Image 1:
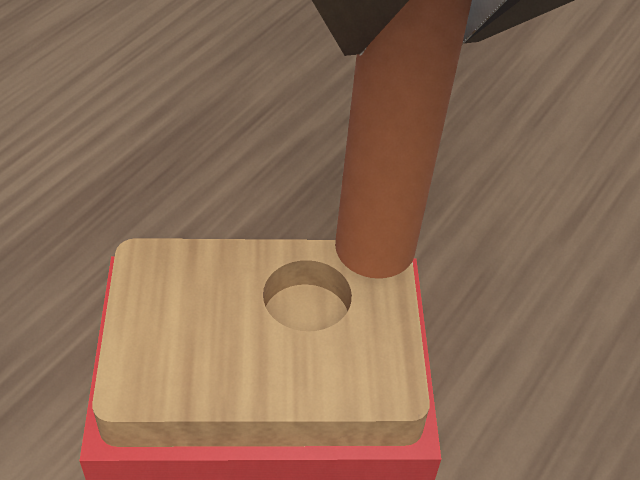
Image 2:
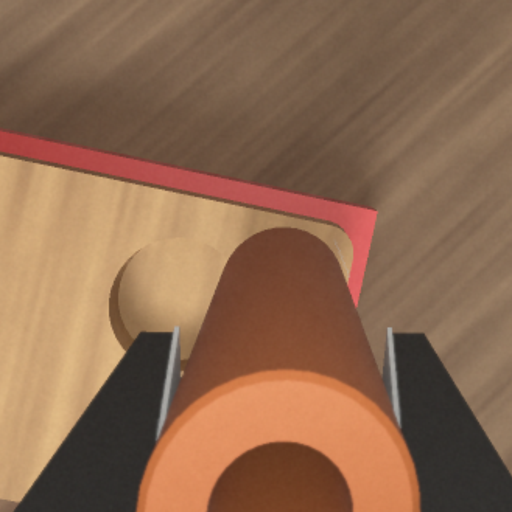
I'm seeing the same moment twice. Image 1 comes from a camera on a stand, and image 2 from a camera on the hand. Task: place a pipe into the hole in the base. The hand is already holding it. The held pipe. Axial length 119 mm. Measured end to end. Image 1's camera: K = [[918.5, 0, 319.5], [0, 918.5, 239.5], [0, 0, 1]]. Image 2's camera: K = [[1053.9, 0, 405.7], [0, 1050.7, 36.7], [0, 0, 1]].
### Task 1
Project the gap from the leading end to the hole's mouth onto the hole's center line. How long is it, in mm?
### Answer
13.0 mm
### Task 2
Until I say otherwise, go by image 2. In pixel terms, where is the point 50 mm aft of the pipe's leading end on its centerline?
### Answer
(281, 344)
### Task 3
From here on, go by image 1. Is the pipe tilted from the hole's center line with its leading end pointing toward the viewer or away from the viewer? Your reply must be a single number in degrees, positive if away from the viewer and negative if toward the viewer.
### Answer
1
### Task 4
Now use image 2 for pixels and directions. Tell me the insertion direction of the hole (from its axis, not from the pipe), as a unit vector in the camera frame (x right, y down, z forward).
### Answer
[-0.11, 0.10, 0.99]
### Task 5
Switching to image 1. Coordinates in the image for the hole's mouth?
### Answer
(307, 294)
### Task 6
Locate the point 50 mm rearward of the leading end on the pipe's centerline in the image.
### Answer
(395, 128)
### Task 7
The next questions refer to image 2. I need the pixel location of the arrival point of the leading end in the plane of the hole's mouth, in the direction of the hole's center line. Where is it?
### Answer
(282, 281)
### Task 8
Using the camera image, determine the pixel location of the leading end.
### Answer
(282, 289)
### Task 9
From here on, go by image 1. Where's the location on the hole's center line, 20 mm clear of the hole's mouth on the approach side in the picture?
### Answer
(309, 253)
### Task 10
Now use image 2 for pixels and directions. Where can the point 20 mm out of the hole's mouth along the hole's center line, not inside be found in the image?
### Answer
(165, 320)
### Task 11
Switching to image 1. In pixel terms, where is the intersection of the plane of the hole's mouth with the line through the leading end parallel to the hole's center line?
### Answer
(371, 272)
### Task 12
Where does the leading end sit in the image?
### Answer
(375, 246)
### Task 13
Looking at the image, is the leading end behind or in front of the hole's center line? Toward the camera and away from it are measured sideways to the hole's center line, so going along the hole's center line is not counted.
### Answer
behind
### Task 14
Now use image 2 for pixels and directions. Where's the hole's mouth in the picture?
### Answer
(176, 304)
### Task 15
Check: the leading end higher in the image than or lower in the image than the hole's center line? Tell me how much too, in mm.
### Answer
higher, 4.4 mm
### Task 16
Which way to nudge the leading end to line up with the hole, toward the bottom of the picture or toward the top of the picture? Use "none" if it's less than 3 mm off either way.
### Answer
down
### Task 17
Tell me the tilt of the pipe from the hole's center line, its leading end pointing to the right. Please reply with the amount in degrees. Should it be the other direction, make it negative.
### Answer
0
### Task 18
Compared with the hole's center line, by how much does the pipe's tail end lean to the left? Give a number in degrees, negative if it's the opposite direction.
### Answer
0
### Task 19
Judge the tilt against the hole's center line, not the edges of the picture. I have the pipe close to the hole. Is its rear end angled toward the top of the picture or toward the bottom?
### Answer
Bottom
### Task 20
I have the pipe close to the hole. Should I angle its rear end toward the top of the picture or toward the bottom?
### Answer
Top
